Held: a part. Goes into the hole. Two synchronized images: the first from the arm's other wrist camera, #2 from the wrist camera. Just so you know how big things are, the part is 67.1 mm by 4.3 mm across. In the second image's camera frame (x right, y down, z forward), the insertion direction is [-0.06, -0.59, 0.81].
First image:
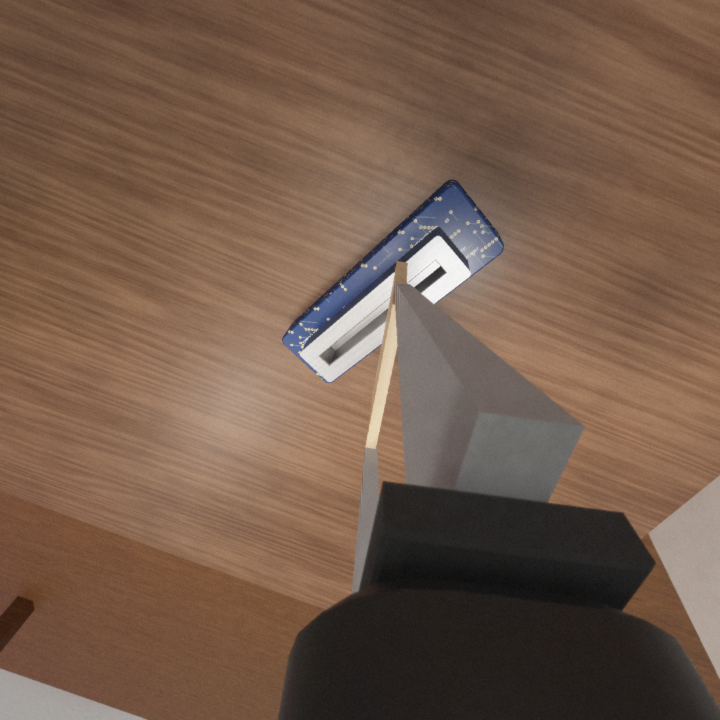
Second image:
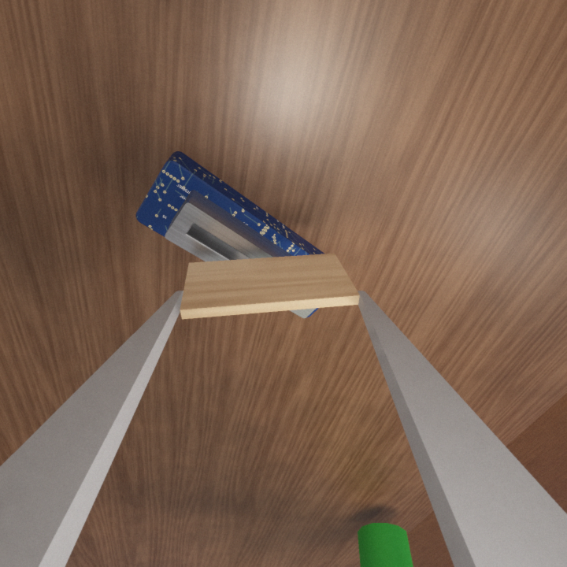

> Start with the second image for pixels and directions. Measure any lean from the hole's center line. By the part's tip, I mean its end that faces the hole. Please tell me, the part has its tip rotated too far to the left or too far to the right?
Too far to the left.
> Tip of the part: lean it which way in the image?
Right
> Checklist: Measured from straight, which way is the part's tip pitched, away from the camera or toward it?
The tip is pitched 3.3° away from the camera.
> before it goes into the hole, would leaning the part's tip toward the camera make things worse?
no
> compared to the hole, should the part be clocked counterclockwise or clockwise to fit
clockwise
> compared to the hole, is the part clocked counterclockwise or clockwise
counterclockwise
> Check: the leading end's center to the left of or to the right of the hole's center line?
Right
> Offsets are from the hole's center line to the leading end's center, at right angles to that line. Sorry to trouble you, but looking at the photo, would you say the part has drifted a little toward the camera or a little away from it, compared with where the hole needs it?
toward
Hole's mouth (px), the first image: [377, 317]
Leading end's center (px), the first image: [388, 334]
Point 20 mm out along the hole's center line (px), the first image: [371, 338]
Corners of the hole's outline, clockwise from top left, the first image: [319, 356], [435, 260], [445, 272], [329, 365]
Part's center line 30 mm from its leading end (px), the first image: [383, 376]
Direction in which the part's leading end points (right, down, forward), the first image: [0.12, -0.58, 0.80]
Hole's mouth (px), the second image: [253, 268]
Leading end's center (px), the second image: [263, 261]
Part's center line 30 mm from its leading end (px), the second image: [271, 298]
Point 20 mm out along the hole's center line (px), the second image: [253, 293]
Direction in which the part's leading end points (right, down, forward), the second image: [-0.13, -0.54, 0.83]
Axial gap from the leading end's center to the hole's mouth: 4.3 mm
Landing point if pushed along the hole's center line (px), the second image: [263, 257]
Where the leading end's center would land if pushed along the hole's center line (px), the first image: [389, 330]
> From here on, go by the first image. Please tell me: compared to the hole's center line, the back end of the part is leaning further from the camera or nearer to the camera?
Further
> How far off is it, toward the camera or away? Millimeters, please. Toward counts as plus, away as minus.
-4.5 mm
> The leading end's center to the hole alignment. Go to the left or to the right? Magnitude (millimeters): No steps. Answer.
Left, 6.4 mm
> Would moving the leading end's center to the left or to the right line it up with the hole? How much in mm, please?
Left, 6.4 mm
